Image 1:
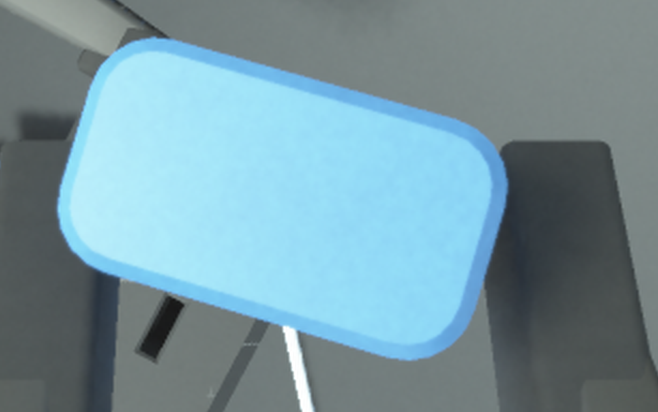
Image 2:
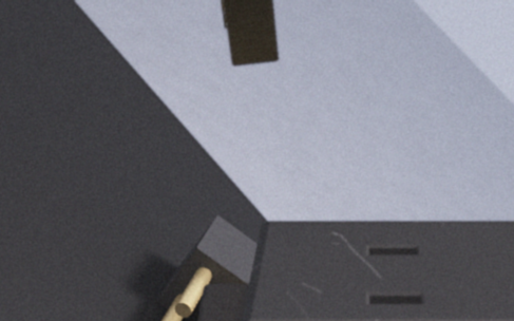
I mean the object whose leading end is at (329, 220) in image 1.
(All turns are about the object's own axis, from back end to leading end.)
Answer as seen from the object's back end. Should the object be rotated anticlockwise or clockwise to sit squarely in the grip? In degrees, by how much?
16° anticlockwise
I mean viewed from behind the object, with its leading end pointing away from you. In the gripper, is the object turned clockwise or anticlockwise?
clockwise
